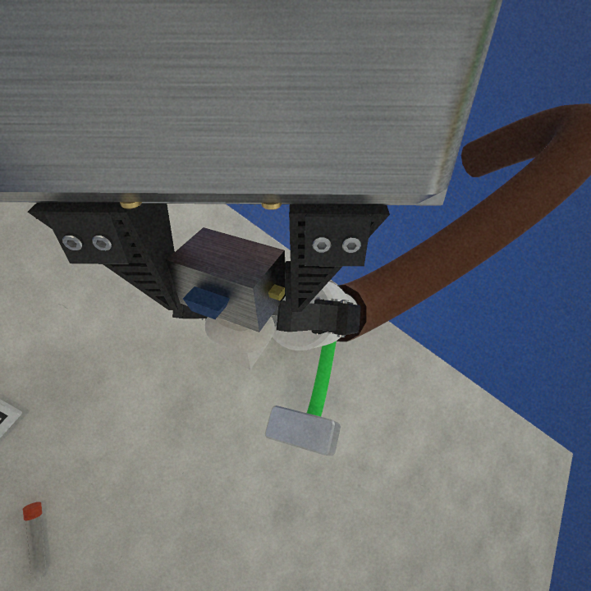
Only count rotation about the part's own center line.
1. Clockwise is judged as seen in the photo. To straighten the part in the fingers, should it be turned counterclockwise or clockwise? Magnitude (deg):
counterclockwise, 25 degrees

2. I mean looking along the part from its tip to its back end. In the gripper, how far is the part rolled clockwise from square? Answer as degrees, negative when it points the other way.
-25
